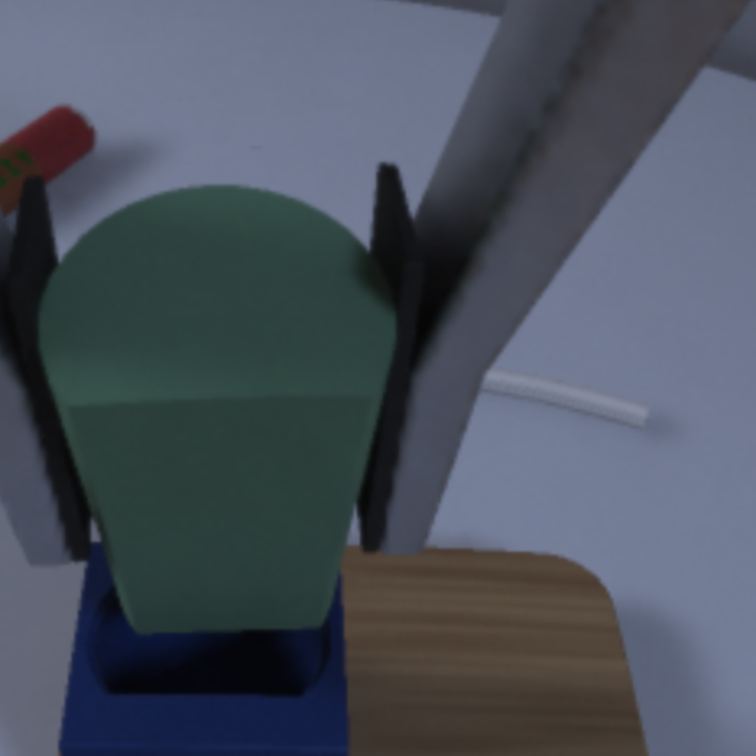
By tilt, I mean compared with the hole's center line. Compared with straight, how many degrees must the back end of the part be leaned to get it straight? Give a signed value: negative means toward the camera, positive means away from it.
+22.4°
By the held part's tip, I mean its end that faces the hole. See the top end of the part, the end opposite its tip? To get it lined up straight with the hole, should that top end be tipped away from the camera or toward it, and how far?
Away from the camera, 22.4 degrees.
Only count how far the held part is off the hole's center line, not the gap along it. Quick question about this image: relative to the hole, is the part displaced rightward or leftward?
It's displaced rightward.
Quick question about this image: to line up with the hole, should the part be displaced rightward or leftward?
It should be displaced leftward.
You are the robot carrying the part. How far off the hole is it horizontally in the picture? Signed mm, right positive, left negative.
+2.8 mm
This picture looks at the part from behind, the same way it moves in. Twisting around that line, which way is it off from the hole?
Counterclockwise.
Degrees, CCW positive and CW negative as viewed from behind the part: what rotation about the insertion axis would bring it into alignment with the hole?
-3.2°
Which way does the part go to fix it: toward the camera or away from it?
Toward the camera, 4.2 mm.
